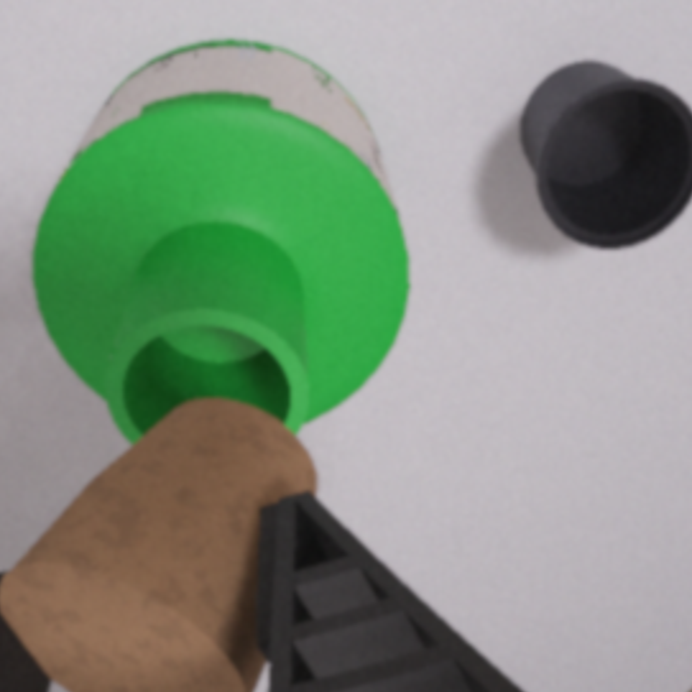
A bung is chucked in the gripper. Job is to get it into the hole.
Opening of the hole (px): [206, 397]
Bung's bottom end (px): [237, 464]
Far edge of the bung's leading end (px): [235, 518]
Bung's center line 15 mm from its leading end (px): [181, 556]
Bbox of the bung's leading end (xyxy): [161, 398, 318, 523]
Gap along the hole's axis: 30 mm
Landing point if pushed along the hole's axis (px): [245, 333]
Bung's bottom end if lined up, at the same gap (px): [190, 534]
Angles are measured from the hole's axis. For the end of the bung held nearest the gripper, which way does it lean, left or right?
left
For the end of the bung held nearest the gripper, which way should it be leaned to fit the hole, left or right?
right
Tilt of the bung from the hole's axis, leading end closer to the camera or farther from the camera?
Closer
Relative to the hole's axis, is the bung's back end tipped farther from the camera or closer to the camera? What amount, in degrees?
8° farther
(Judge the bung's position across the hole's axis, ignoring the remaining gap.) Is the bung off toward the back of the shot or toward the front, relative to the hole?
Toward the front
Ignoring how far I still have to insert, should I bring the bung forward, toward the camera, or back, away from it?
I should bring it back.
